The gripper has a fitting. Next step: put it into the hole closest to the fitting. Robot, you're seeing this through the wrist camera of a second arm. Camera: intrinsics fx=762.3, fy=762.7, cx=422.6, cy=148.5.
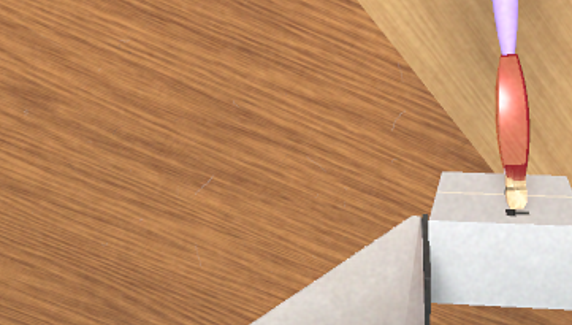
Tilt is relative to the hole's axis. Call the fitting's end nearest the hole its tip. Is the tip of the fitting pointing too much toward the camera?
Yes
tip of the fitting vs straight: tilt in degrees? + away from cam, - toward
-12°
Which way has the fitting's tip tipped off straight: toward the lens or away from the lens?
Toward the lens, by 12°.
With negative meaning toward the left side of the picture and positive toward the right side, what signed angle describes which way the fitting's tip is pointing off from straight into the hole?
+6°
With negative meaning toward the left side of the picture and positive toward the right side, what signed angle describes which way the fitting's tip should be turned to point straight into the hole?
-6°
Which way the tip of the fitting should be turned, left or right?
It should be turned to the left.
